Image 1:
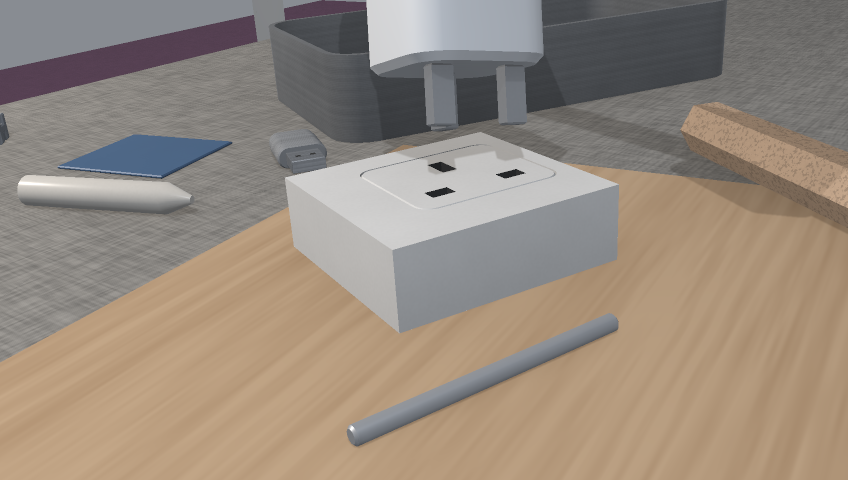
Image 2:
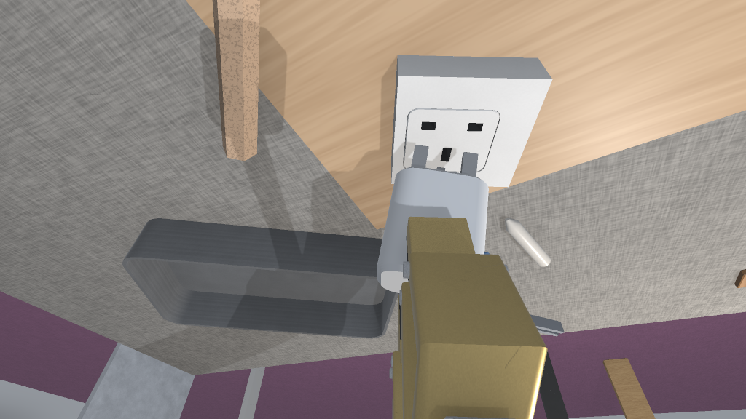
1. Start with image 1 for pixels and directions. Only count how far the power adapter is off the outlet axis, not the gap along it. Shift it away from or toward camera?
Toward

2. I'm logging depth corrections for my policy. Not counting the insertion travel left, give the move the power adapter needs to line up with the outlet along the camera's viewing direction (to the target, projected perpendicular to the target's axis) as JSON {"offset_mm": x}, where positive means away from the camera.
{"offset_mm": -4.8}

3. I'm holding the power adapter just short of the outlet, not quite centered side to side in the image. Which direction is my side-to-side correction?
Leftward.

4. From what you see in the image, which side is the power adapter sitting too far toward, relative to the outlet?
The right

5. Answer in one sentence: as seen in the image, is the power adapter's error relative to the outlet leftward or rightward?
Its error is rightward.

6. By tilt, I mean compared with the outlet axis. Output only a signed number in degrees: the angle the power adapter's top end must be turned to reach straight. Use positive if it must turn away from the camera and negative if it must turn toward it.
-19

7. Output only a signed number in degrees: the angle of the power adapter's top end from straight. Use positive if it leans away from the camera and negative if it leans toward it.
19

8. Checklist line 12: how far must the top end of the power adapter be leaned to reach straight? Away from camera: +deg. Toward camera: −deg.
-19°
